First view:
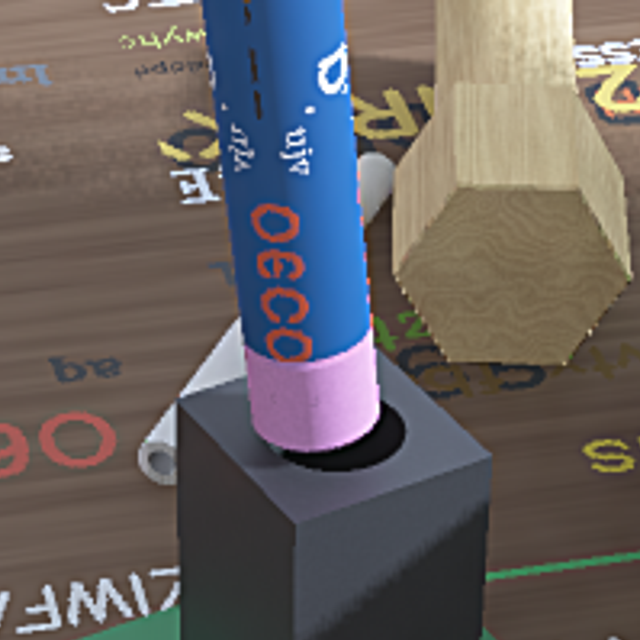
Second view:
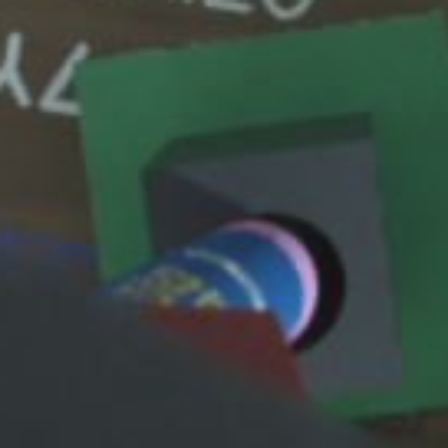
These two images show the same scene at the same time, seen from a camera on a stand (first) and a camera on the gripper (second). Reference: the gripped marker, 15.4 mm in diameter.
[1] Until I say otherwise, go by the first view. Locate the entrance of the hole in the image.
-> (335, 430)
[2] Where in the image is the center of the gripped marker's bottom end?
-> (316, 420)
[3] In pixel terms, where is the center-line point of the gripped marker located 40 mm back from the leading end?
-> (284, 121)
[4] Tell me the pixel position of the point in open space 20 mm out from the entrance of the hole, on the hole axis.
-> (338, 288)
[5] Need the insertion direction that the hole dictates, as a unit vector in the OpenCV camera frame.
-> [-0.01, 0.75, 0.66]
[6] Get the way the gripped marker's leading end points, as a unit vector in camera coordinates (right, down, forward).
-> [0.09, 0.76, 0.64]
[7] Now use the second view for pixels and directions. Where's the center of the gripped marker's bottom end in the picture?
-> (251, 286)
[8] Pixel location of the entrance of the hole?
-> (273, 285)
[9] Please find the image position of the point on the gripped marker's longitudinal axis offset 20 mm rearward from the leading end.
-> (227, 303)
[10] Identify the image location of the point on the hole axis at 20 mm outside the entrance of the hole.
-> (266, 314)
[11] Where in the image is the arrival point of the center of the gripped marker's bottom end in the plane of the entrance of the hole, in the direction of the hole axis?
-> (252, 283)
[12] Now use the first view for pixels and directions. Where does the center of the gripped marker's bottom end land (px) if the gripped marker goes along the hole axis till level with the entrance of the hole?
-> (316, 433)
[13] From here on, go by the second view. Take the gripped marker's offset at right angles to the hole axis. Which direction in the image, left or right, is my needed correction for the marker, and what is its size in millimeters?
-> Right, 2 mm
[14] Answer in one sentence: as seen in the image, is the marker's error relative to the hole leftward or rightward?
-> Its error is leftward.
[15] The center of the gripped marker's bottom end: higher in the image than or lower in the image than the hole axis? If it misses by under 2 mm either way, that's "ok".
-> ok
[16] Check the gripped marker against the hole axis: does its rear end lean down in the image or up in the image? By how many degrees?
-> up, 3.6°
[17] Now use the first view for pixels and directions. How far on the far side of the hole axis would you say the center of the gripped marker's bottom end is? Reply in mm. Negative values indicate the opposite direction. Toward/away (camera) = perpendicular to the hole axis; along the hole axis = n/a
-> -1
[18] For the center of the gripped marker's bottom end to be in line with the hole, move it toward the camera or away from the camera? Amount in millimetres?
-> away, 1 mm
